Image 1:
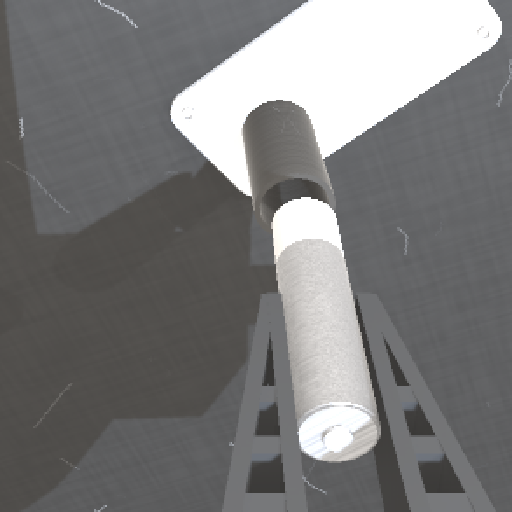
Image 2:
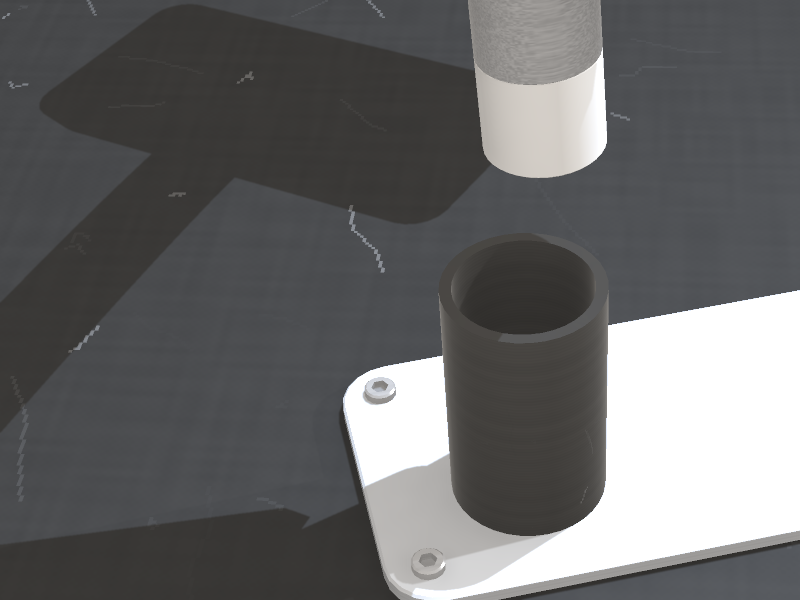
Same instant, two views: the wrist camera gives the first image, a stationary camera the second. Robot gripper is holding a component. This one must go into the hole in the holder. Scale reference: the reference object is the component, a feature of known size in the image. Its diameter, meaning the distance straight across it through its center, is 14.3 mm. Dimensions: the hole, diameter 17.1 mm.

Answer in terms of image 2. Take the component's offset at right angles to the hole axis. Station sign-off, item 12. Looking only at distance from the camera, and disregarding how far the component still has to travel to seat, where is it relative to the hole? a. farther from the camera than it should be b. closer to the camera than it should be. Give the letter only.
a

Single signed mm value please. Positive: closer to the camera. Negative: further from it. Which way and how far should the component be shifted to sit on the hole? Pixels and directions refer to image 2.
7.5

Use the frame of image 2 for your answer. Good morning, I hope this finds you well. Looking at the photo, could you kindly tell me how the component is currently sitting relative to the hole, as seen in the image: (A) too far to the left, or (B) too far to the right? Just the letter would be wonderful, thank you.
B

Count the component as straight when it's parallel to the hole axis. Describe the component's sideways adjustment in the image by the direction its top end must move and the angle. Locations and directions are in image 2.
Right, 3°

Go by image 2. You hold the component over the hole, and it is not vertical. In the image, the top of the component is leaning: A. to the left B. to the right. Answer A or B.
A

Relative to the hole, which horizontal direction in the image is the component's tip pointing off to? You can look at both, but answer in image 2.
Right
